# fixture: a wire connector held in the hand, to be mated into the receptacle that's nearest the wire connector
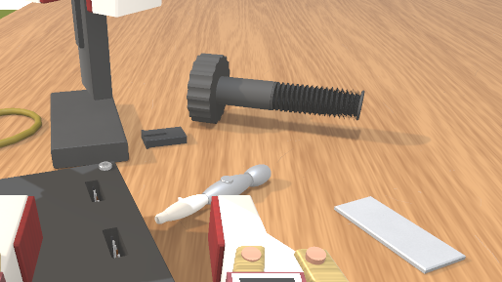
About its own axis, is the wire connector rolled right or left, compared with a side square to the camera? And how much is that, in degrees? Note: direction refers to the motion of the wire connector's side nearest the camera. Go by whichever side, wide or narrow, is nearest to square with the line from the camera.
right, 11 degrees
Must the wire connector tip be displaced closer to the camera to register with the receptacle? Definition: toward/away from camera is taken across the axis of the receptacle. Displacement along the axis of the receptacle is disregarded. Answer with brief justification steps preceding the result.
Tip at [96, 90], receptacle at [114, 242]
Gap along the axis ≈ 56.4 mm
Pushed straight in, it lands at [112, 246]
Its miss has a component of 3.8 px closer to the camera
Scale that way ≈ 1.62 px/mm
Offset = 3.8 / 1.62 = 2.3 mm
Answer: no
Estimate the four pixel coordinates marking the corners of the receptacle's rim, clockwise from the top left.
[101, 230], [117, 227], [128, 255], [112, 258]
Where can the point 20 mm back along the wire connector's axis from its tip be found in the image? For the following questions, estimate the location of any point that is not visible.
[90, 17]
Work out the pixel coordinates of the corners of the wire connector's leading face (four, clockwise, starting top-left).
[81, 83], [99, 81], [113, 98], [93, 100]
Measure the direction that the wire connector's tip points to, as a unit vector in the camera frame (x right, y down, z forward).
[0.03, 0.85, 0.53]
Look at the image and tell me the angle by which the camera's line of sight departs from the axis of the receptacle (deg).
55 degrees
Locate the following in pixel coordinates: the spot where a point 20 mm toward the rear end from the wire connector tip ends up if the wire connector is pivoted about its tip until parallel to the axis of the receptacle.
[89, 18]
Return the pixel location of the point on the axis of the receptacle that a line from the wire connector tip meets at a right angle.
[99, 87]
